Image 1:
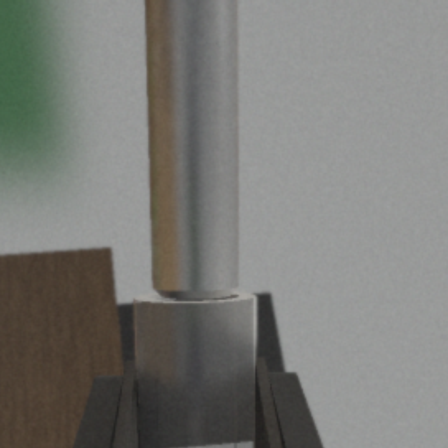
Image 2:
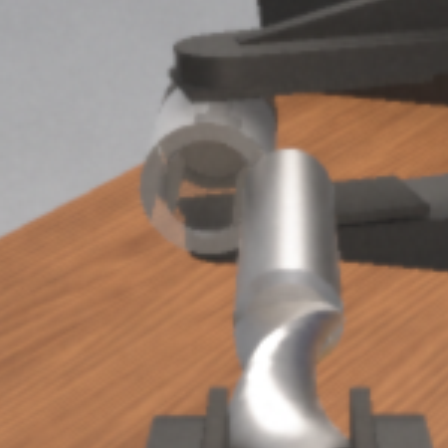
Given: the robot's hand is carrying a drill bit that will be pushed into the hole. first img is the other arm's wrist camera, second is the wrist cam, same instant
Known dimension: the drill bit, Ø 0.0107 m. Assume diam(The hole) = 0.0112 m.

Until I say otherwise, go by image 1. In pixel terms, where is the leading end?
[195, 295]

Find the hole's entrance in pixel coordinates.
[194, 296]

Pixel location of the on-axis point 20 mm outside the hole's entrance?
[192, 142]

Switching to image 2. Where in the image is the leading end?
[288, 189]

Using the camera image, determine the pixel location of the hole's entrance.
[207, 189]

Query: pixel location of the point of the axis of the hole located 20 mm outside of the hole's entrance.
[198, 246]

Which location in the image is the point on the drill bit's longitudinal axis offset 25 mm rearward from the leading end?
[288, 263]

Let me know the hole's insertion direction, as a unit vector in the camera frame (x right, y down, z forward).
[-0.01, -0.45, 0.89]

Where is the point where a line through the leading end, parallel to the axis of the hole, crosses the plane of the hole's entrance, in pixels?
[288, 187]

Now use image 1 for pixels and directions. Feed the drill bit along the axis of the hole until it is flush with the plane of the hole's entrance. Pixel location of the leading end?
[195, 304]

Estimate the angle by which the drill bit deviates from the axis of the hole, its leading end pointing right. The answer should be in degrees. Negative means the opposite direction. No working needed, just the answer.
0.0

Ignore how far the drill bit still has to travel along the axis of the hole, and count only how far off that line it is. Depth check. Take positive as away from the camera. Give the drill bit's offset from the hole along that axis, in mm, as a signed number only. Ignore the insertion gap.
-9.8

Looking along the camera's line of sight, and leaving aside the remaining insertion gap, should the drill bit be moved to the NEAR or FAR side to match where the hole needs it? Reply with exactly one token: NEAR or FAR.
FAR

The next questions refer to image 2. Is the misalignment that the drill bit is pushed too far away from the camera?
No

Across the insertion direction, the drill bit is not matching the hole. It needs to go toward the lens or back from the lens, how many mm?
Back from the lens, 1.2 mm.

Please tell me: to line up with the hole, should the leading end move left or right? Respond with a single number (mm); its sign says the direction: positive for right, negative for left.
-9.8

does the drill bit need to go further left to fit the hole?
yes
